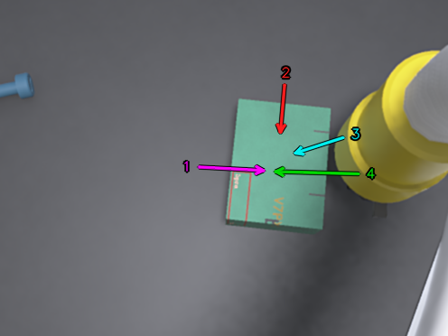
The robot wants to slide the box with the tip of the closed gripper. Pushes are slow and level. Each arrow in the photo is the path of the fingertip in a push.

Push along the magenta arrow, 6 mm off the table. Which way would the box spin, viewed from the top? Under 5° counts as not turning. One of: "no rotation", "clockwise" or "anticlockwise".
no rotation
